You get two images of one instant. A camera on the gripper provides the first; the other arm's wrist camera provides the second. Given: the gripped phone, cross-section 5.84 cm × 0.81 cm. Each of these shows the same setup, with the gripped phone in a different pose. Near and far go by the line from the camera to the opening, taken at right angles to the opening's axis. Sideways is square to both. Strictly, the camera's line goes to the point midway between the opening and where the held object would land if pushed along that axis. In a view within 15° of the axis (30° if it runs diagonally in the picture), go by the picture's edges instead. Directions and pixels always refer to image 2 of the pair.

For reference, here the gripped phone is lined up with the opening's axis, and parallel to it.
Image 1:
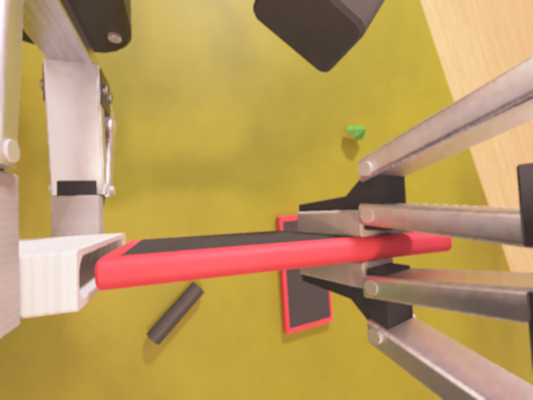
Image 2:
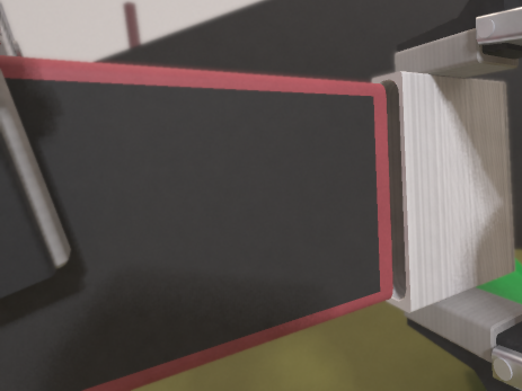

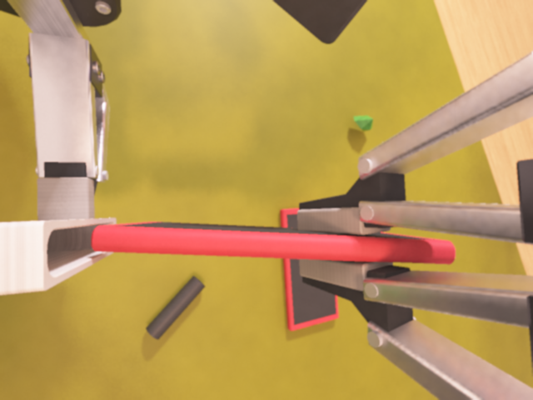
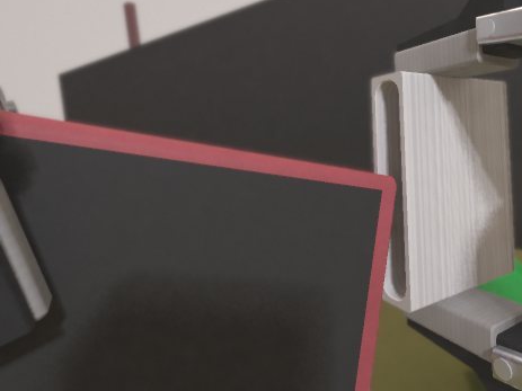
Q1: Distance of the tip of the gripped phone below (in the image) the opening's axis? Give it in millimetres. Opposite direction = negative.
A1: 24.1
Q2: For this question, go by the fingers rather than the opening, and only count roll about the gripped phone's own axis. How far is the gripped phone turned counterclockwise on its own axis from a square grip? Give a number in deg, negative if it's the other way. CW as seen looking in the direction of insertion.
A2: -0.6
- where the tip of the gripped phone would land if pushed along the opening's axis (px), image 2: (394, 280)
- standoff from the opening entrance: 6.3 mm

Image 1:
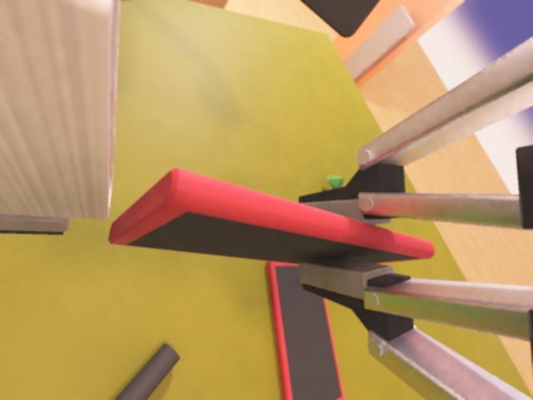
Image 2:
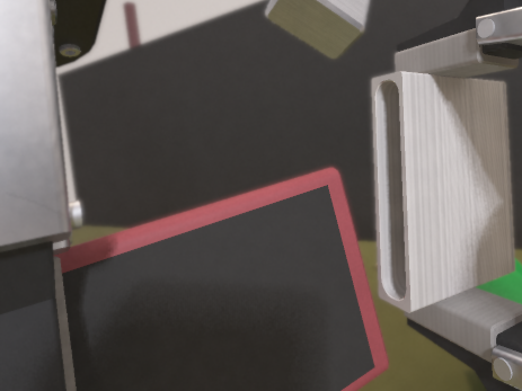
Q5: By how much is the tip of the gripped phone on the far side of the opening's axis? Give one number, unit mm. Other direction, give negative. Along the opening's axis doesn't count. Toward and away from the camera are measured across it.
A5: 14.2
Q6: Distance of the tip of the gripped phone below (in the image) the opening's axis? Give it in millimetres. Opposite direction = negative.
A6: 18.9
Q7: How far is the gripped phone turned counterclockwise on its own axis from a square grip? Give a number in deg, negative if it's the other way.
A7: -11.9
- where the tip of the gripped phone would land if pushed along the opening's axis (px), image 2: (374, 261)
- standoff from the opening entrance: 5.6 mm

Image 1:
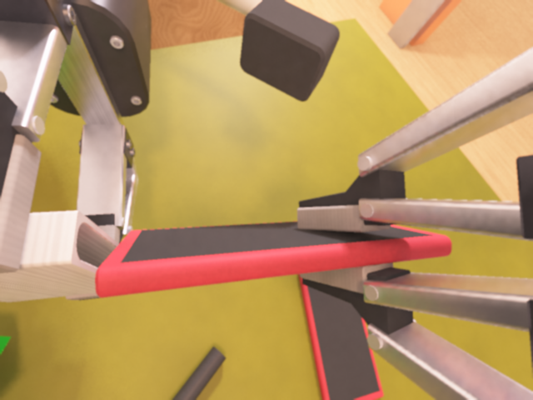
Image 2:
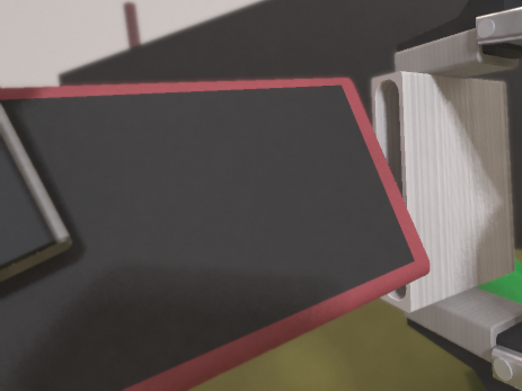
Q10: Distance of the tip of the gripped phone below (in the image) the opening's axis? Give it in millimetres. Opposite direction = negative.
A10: -5.7
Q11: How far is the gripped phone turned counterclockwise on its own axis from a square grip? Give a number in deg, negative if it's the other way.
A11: 6.7
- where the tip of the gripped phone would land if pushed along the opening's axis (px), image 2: (389, 167)
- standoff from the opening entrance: 2.8 mm

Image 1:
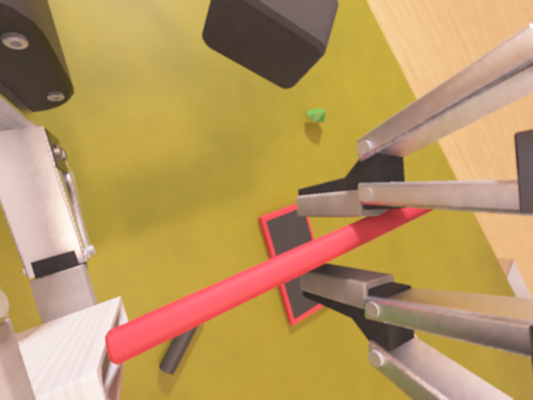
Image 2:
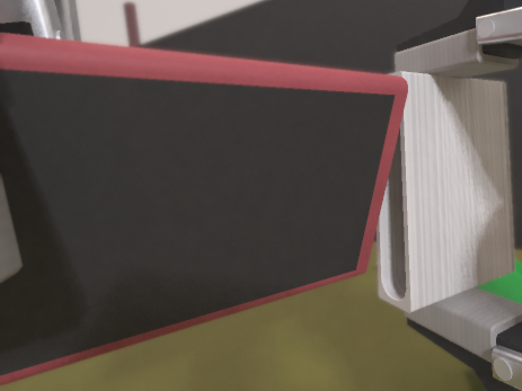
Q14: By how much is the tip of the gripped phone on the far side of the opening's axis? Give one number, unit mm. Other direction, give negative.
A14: 0.6
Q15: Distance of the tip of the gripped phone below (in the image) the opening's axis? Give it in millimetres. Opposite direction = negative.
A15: -2.7
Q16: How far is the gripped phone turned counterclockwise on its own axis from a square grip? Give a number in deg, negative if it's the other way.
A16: -21.9
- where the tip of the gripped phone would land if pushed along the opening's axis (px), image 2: (387, 178)
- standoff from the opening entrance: 2.8 mm

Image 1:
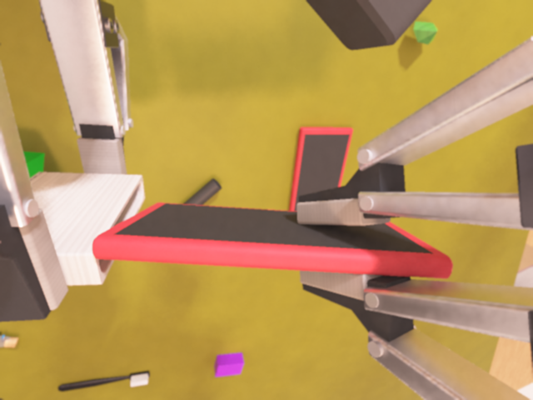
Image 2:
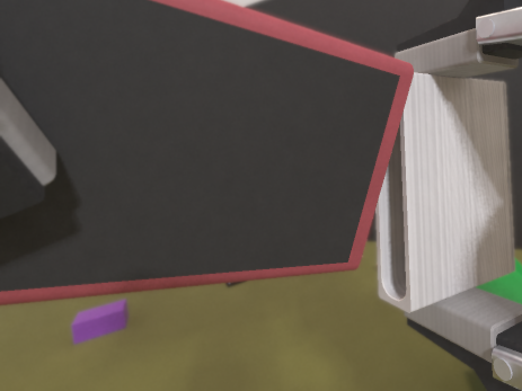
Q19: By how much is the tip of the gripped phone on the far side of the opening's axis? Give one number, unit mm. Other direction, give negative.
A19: -2.0
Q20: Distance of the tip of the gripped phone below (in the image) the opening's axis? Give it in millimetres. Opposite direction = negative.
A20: -5.9
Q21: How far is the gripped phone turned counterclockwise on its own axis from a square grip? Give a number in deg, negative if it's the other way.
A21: 13.3
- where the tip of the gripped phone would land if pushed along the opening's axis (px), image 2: (391, 166)
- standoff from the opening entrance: 4.5 mm
